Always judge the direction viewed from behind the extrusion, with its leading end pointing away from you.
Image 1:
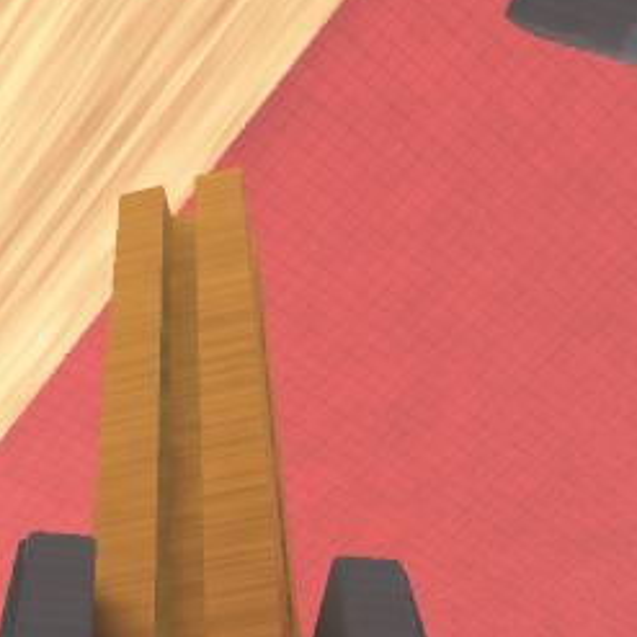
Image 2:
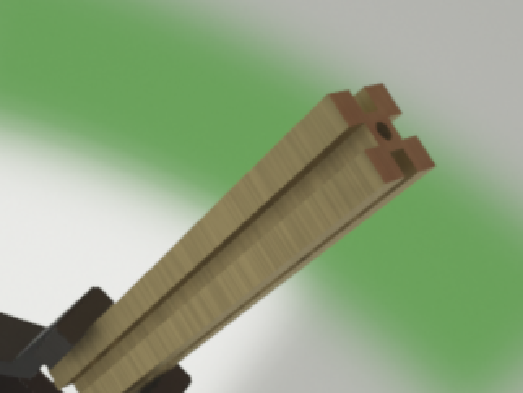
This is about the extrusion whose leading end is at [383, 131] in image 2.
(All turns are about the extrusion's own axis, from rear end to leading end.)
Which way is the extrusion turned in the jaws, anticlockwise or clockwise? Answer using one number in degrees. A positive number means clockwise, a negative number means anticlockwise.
-19.7
